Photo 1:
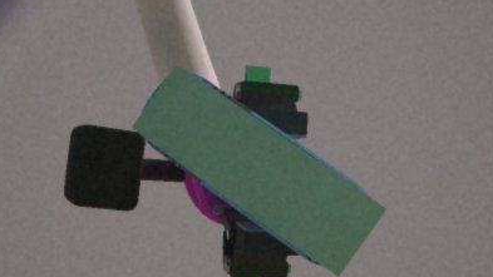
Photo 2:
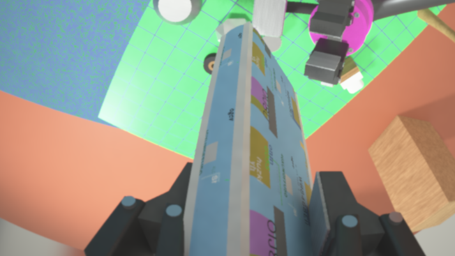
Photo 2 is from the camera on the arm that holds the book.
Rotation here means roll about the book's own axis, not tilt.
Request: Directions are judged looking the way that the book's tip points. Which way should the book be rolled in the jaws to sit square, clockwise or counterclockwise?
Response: clockwise
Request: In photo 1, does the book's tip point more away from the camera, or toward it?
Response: toward
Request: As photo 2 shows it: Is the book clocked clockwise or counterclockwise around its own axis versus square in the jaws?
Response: counterclockwise
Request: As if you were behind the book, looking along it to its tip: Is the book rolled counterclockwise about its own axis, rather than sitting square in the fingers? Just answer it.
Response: yes
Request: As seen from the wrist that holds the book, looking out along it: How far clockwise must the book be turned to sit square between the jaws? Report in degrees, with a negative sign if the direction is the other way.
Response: 32
